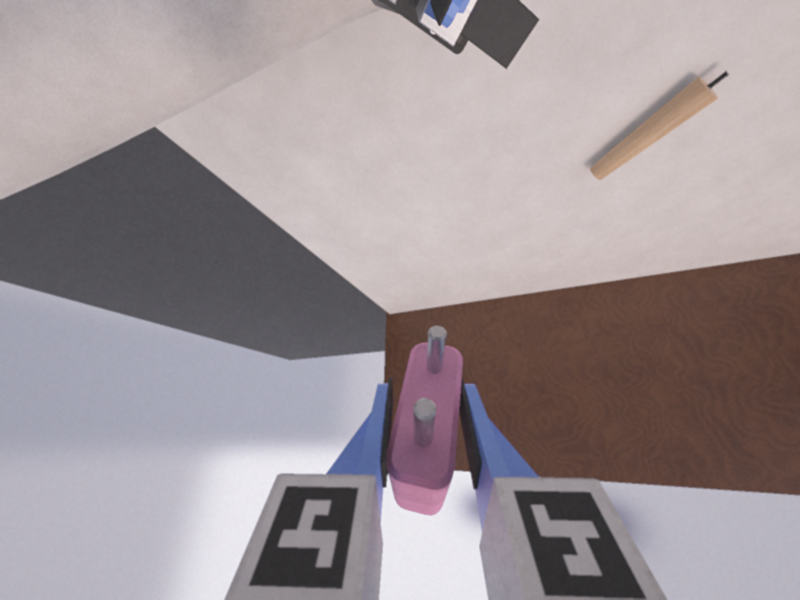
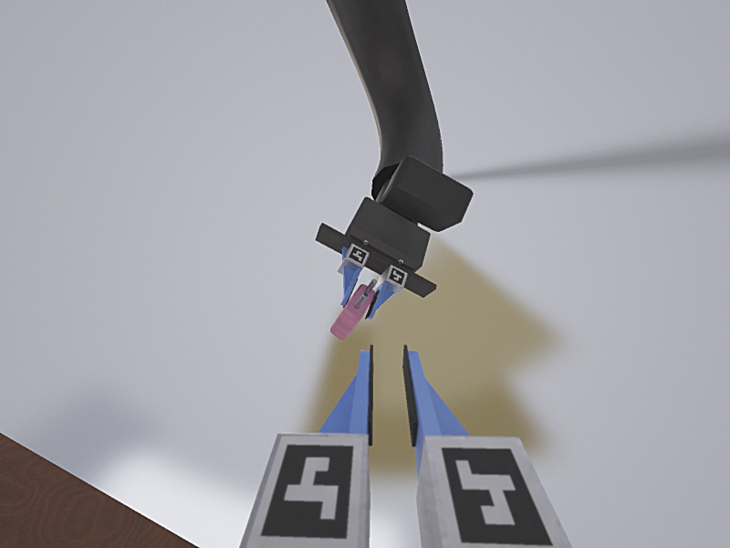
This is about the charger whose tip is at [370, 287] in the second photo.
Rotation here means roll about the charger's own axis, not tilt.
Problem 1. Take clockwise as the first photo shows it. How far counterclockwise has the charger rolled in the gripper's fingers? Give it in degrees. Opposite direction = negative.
-11
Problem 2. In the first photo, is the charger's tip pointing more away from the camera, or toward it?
Toward
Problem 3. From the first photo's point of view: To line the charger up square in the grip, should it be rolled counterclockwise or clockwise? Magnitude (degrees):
Counterclockwise, 11°
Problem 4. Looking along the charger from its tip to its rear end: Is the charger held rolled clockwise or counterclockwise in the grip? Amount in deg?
Clockwise, 11°
